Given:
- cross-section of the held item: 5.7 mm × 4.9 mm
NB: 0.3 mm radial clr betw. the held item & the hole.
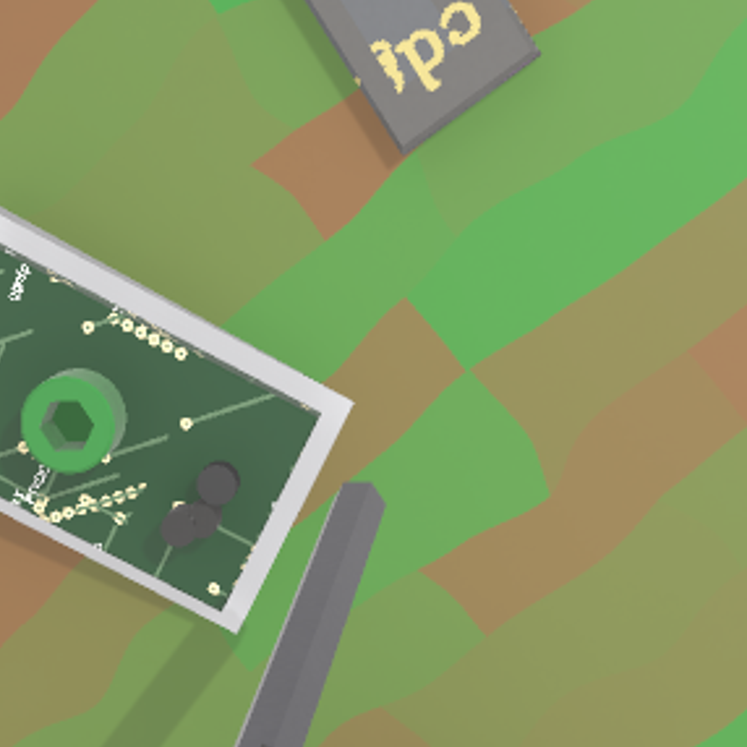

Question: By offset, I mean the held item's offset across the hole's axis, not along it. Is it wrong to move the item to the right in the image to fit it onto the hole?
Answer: Yes
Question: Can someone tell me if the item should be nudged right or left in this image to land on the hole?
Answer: It should be nudged left.
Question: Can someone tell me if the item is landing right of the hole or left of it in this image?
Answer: It's landing right of it.
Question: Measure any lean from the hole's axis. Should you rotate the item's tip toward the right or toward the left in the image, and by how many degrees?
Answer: Toward the left, 3.8°
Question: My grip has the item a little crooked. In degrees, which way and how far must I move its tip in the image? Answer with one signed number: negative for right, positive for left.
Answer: 3.8°
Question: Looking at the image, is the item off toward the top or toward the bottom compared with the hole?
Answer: It's off toward the bottom of the image.
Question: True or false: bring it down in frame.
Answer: False
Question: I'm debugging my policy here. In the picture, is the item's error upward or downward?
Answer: Downward
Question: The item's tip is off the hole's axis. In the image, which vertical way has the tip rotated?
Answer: Up
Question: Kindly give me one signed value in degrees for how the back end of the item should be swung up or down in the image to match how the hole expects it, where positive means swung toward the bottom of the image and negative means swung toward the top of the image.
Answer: -11.7°
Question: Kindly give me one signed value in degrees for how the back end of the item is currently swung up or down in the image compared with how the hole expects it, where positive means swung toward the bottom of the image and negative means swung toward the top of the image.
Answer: +11.7°
